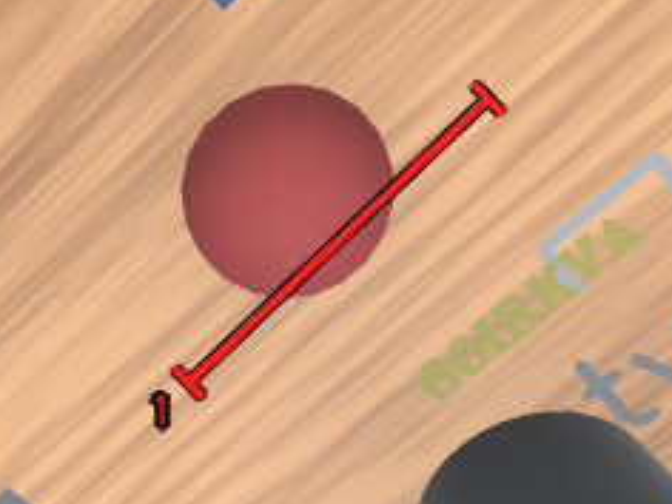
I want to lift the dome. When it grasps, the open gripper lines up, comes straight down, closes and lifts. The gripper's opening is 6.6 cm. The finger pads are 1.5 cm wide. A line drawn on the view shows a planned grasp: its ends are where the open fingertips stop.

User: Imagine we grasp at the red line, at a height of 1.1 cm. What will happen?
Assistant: It slips out of the fingers as they lift.
